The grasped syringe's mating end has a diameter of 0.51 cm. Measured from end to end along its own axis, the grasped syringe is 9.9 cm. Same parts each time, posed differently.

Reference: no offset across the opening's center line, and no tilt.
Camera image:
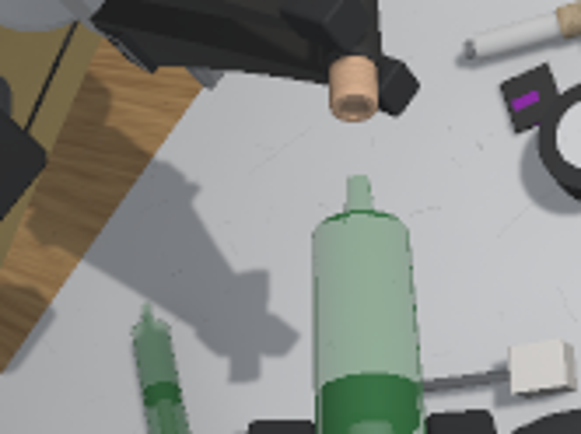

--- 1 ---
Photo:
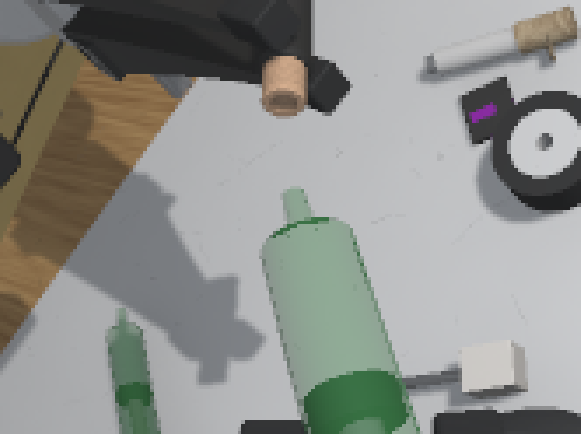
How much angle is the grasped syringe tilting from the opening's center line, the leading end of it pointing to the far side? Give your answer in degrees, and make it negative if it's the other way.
+2

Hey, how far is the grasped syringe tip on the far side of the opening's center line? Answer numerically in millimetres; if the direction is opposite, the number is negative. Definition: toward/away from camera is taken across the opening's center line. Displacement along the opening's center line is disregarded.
-6.6

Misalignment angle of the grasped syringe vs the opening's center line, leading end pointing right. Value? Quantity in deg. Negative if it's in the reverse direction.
-13

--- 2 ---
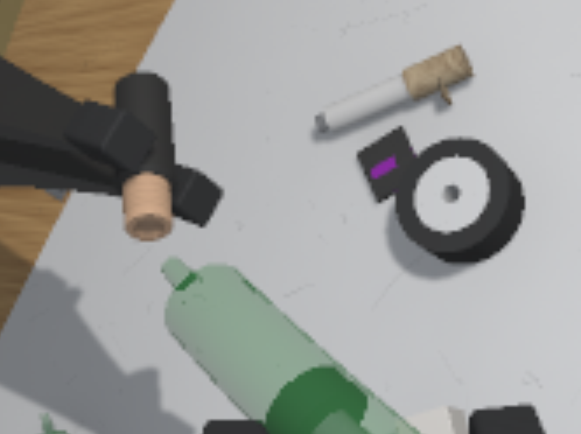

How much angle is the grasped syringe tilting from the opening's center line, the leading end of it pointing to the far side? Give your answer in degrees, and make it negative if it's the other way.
+16

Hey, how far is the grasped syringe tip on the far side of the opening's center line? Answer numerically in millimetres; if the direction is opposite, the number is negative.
+1.2

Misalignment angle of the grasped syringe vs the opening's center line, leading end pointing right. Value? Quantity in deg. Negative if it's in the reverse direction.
-26

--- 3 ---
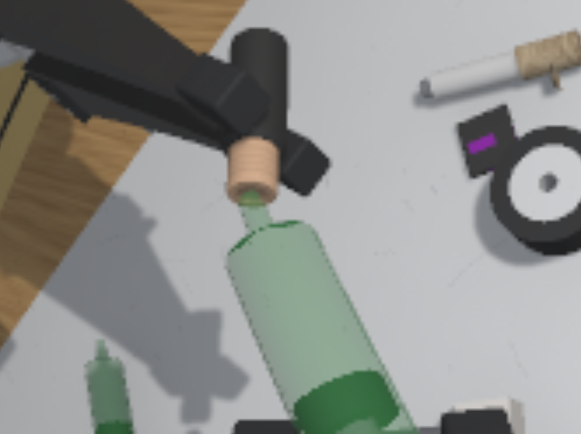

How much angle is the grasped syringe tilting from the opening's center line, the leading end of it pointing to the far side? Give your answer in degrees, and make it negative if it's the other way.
+3

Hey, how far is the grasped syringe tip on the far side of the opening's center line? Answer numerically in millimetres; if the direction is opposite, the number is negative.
-3.0

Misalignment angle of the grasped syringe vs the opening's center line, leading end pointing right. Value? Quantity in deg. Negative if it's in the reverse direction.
-22

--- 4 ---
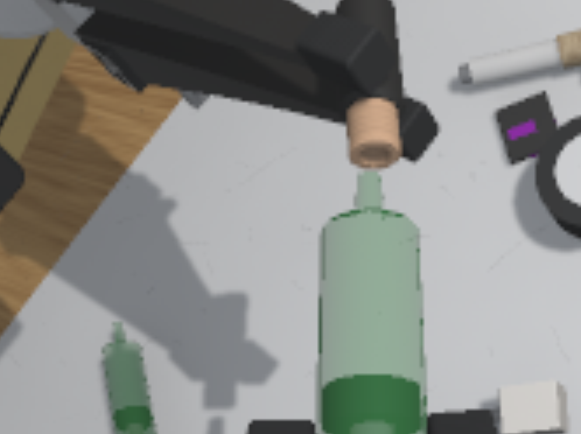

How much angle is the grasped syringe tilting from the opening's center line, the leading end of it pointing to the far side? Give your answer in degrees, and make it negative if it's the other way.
-1

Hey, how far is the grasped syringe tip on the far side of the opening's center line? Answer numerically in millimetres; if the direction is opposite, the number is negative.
+2.8

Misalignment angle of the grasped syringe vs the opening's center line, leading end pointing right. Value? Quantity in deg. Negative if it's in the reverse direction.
+2
